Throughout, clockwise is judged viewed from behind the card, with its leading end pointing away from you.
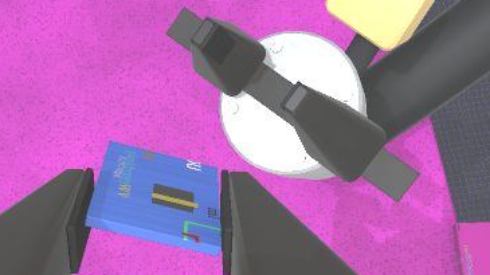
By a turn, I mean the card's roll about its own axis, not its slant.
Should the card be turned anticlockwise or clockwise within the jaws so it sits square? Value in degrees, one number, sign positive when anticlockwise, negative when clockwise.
+15
